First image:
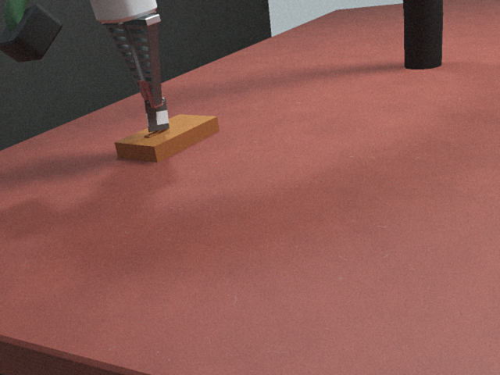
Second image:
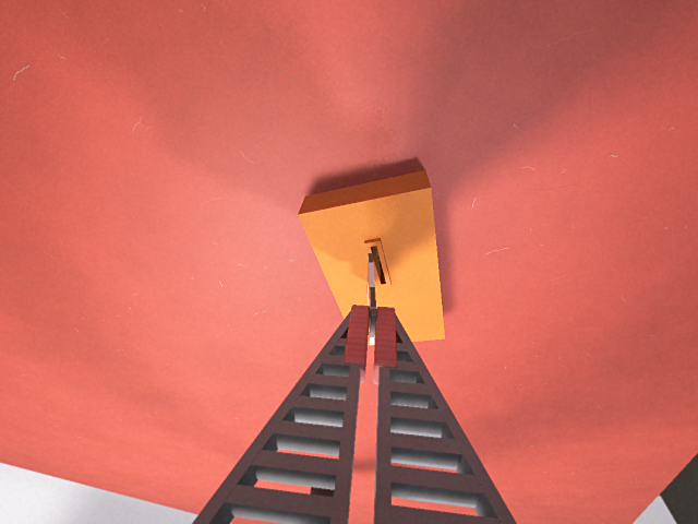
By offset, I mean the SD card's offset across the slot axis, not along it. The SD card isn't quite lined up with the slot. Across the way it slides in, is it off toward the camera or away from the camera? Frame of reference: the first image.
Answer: toward
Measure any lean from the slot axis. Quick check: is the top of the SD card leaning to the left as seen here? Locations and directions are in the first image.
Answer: No.
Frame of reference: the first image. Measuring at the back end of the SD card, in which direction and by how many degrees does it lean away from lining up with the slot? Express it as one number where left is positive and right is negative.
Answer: -4.0°
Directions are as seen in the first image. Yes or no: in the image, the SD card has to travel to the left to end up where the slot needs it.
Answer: Yes
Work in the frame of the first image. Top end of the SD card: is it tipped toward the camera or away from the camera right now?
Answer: away
